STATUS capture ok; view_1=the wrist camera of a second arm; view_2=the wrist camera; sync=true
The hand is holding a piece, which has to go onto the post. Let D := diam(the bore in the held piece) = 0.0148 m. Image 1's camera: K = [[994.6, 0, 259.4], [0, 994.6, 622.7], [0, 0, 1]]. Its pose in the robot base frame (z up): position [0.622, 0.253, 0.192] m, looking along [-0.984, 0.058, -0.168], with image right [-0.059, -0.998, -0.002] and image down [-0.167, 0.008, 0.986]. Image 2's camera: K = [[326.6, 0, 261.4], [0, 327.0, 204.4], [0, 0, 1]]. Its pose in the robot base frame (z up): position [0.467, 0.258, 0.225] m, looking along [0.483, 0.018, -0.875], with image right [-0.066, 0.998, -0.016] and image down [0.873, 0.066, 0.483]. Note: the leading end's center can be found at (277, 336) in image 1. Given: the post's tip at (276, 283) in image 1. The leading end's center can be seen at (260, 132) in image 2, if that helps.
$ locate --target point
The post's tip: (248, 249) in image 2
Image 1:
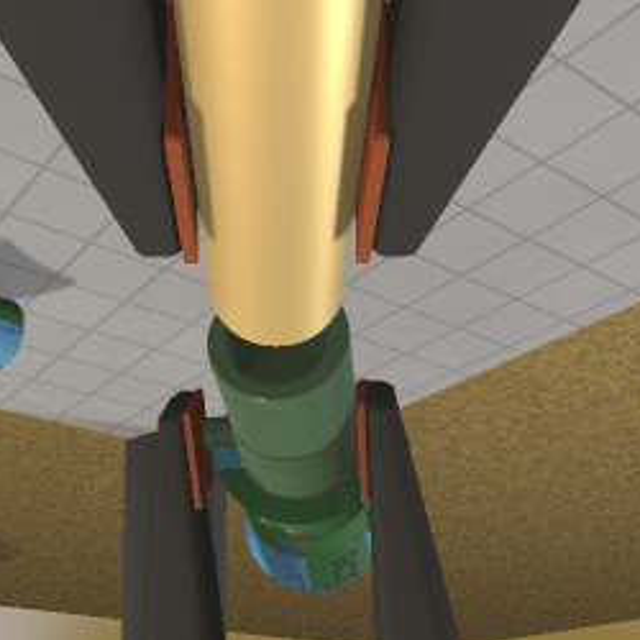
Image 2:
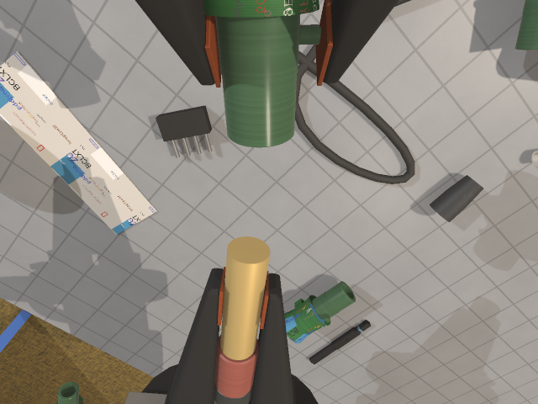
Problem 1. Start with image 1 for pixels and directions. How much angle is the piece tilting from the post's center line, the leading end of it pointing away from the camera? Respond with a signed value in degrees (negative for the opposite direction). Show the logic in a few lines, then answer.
Leading end at (277, 336)
50 mm back along its center line: (311, 491)
If it were straight, that would be at (276, 465)
The difference has a component of 26.7 px closer to the camera
At about 5.15 px/mm, that's 26.7 / 5.15 = 5.2 mm
Its tail end leans asin(5.2 / 50) = 6° that way, so its leading end points farther from the camera
Answer: +6
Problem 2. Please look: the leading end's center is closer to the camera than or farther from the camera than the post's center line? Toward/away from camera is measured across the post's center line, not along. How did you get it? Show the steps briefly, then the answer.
Image 1: leading end at (277, 336), post at (276, 283)
Image 2: leading end at (260, 132), post at (248, 249)
Let g be the gap along the axis, d the offset away from image 1's camera, and s the offset to the right in image 1
s ≈ 0.1 mm
In image 1 it looks 6.9 mm out along the axis: 0.5 g - 0.86 d = 6.9
In image 2 it looks 34.1 mm out along the axis: 0.78 g + 0.62 d - 0.01 s = 34.1
Solving: g = 34.3 mm, d = 11.9 mm
Answer: Farther
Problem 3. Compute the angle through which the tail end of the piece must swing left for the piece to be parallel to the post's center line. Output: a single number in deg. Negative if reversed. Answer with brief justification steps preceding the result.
Leading end at (277, 336)
50 mm back along its center line: (311, 491)
If it were straight, that would be at (276, 465)
The difference has a component of 34.5 px right
At about 5.42 px/mm, that's 34.5 / 5.42 = 6.4 mm
Its tail end leans asin(6.4 / 50) = 7° that way, so its leading end points left
Answer: +7
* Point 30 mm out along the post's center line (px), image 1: (276, 406)
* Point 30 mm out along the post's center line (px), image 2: (258, 161)
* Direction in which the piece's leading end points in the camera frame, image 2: [0.02, 0.80, 0.60]
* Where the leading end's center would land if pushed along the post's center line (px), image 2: (250, 227)
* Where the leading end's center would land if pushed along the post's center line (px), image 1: (278, 177)
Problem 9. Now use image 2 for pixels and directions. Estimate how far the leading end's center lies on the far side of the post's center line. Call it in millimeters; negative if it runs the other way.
+11.9
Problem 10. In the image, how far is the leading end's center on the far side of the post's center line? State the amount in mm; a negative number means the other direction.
+11.9
